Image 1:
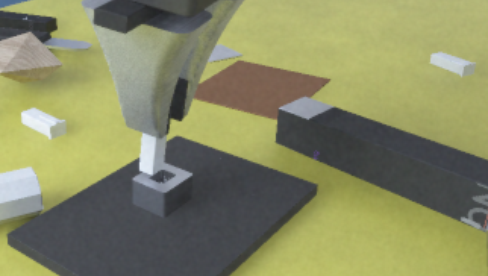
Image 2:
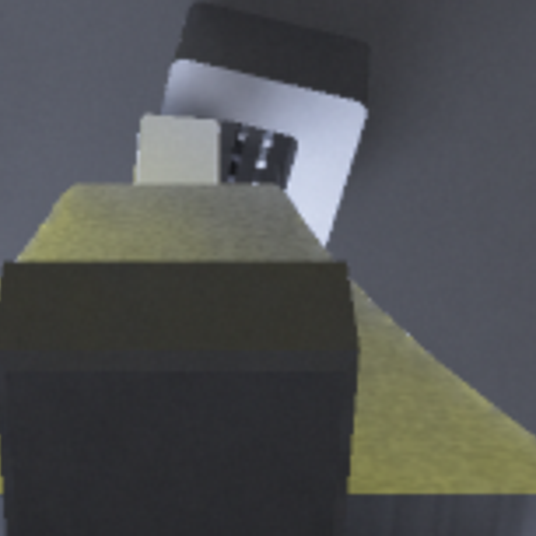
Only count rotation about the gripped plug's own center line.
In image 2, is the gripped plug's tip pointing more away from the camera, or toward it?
away
